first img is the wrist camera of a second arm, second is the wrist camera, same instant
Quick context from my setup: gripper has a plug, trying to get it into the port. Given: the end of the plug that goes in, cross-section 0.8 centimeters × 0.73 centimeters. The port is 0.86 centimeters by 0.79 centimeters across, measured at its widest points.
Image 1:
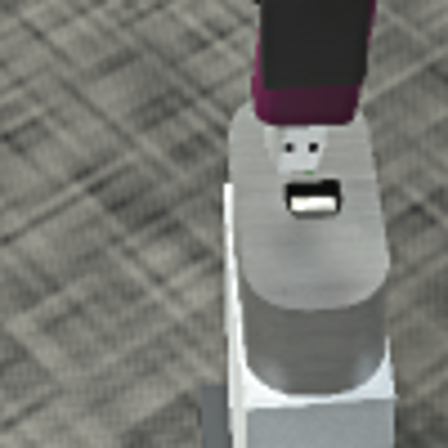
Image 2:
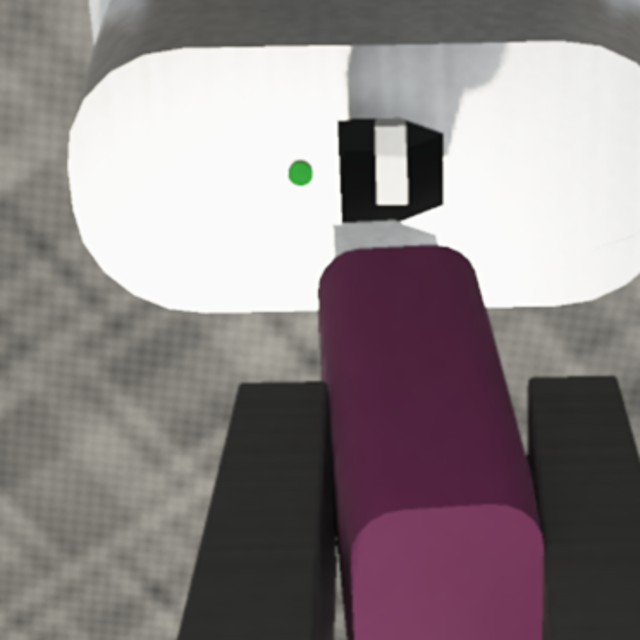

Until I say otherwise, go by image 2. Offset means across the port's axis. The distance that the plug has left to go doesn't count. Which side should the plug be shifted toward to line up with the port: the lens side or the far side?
the lens side
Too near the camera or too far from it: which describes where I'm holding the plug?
Too far from it.
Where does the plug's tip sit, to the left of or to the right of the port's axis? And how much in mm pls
0 mm
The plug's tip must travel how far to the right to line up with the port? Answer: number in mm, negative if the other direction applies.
0
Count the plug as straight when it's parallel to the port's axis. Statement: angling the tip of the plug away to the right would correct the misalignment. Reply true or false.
true
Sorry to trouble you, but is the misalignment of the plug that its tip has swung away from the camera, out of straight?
Yes
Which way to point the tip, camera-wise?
Toward the camera.
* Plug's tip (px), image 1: (294, 153)
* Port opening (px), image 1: (313, 199)
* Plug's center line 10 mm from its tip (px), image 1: (301, 109)
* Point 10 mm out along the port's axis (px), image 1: (314, 154)
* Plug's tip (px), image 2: (385, 271)
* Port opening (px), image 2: (391, 170)
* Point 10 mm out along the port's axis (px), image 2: (390, 235)
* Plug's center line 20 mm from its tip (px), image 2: (409, 401)
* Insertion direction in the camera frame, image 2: [-0.01, -0.59, 0.81]
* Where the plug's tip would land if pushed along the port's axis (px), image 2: (386, 205)
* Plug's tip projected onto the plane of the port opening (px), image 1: (294, 199)
